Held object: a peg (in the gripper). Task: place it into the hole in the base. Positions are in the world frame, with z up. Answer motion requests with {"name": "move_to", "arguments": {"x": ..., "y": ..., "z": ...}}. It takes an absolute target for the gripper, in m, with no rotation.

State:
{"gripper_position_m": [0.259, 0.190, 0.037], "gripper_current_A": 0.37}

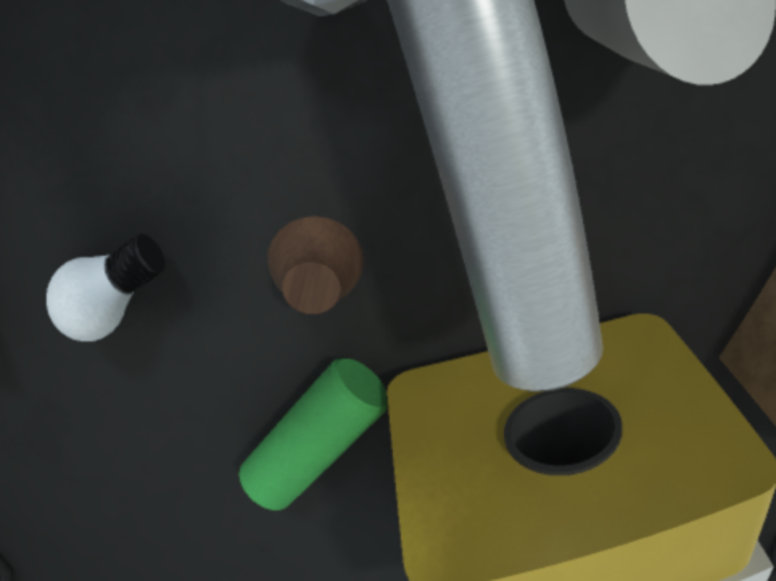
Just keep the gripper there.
{"name": "move_to", "arguments": {"x": 0.259, "y": 0.190, "z": 0.037}}
